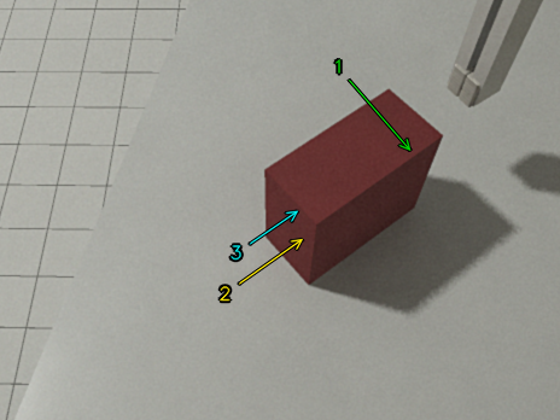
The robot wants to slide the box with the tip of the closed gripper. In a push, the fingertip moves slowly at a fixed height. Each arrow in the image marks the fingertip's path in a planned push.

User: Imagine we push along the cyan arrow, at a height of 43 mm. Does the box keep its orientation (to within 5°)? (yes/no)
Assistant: yes
